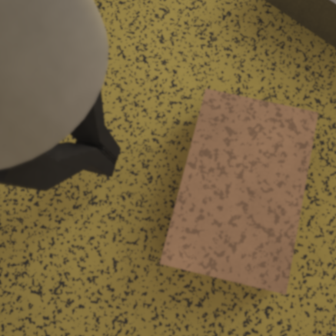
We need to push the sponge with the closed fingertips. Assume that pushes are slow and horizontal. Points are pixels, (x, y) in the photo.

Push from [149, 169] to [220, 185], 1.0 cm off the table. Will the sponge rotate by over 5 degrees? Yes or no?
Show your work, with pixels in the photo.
In the photo, it goes mostly right.
The center of mass is at [241, 189].
The push's line passes through the center of mass.
Pushing right, through the center of mass, slides it with almost no turn.
Answer: No
